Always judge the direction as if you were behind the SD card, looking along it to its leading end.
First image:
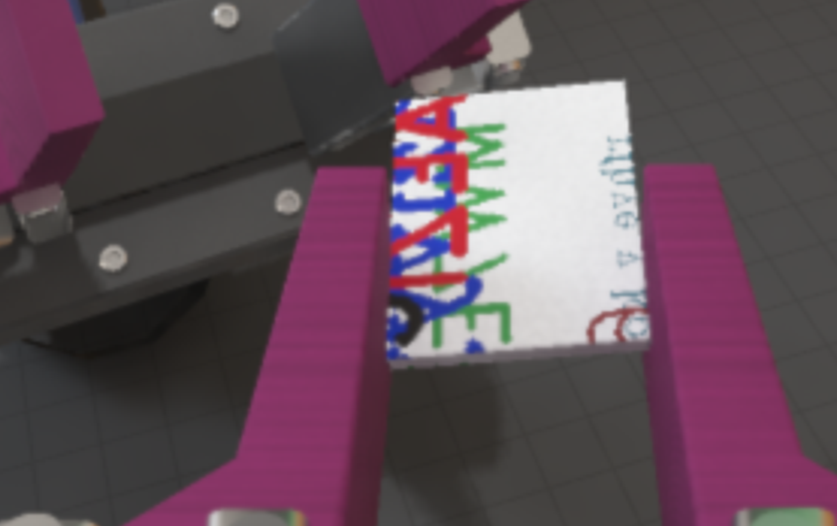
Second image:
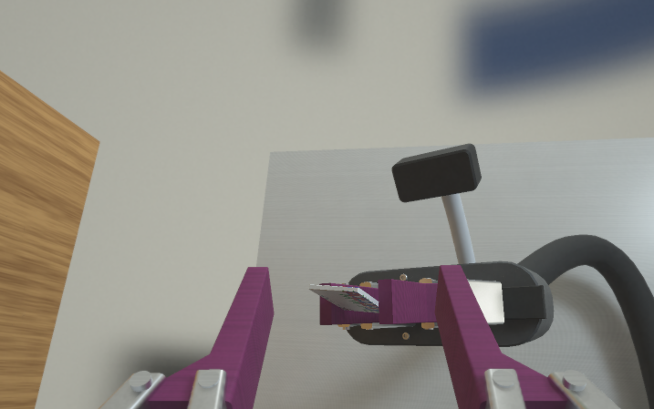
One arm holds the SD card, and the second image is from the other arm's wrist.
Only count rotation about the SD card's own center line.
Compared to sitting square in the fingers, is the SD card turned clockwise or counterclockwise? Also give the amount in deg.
6° counterclockwise
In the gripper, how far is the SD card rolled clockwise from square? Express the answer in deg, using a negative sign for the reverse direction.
-6
